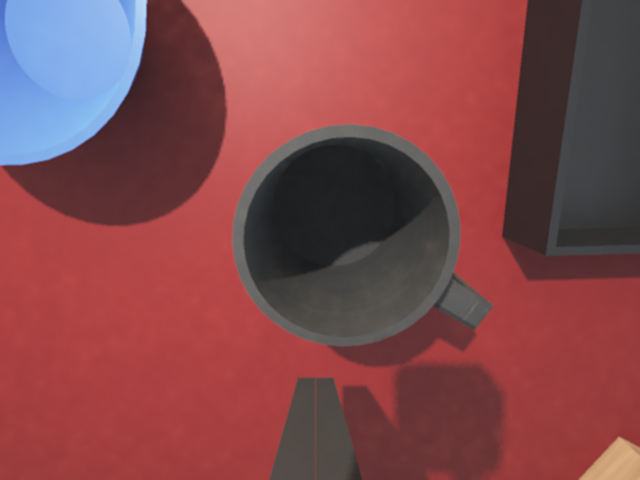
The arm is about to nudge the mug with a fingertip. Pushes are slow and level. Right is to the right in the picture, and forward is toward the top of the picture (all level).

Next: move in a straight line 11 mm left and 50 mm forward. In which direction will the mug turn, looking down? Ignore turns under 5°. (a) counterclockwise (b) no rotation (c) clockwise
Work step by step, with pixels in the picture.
The push goes from [315, 394] to [283, 272].
In the picture, it goes mostly up.
The center of mass is at [349, 225]. Projected to the push's height, it's at [359, 245].
The push's line passes left of the center of mass.
Pushing up, left of the center of mass, turns it clockwise.
Answer: c

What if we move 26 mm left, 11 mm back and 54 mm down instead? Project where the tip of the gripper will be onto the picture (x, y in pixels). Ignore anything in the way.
[268, 344]

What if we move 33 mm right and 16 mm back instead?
[397, 427]
